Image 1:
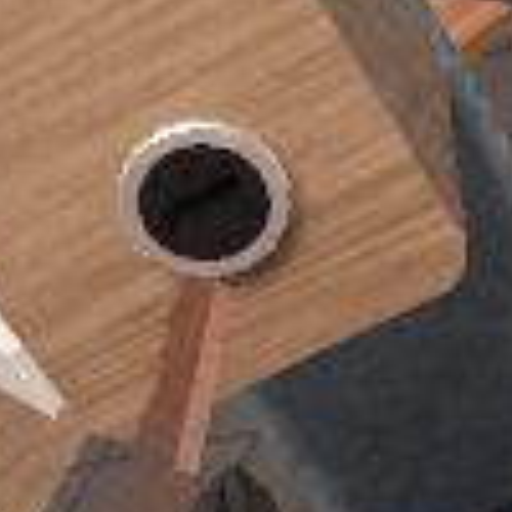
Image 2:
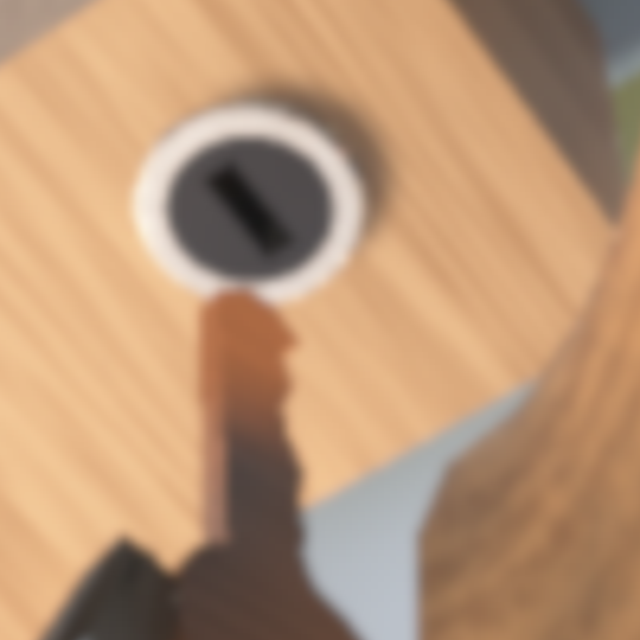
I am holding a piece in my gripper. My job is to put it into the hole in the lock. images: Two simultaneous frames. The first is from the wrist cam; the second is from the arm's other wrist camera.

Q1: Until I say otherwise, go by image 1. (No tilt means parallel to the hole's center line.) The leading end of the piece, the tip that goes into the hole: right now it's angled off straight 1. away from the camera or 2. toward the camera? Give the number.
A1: 2
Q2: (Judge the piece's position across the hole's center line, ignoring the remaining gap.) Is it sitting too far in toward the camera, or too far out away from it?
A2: Too far out away from it
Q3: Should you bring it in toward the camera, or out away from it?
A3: In toward the camera
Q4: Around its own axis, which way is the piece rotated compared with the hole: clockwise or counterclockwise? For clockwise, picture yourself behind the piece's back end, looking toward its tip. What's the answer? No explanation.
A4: counterclockwise
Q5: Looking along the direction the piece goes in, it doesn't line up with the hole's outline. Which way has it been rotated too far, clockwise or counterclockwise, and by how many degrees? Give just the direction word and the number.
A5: counterclockwise 14
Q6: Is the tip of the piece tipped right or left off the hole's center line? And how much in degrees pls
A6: right, 4 deg
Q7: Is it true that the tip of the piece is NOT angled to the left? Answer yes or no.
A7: yes
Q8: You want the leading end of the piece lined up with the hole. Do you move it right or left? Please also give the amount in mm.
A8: left, 0.8 mm
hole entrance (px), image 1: (204, 203)
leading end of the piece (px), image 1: (200, 291)
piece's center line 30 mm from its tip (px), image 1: (156, 480)
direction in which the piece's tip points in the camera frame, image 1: [0.04, -0.66, 0.75]
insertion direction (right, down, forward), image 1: [-0.04, -0.61, 0.79]
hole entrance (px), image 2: (249, 210)
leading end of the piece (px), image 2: (251, 305)
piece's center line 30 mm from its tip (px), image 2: (263, 552)
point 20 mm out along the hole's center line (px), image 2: (235, 332)
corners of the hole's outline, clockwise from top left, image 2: (201, 179), (232, 160), (297, 241), (267, 259)
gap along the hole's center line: 17.2 mm
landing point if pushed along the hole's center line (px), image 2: (262, 202)
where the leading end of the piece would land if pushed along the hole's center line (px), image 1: (210, 212)
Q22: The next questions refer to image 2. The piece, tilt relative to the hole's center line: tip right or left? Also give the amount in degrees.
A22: left, 5 deg
